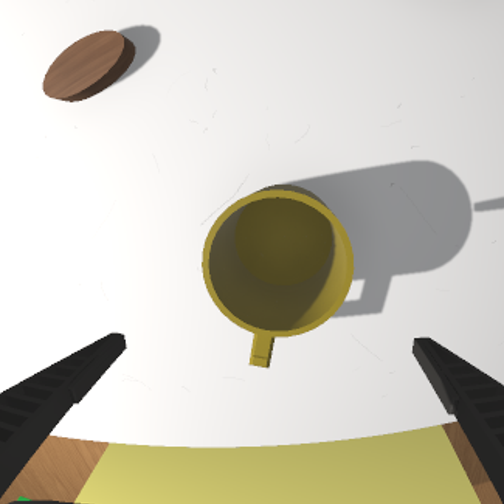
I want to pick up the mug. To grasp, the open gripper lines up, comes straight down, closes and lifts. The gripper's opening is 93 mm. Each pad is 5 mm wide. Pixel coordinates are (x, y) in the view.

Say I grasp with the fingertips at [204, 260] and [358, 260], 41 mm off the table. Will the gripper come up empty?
No
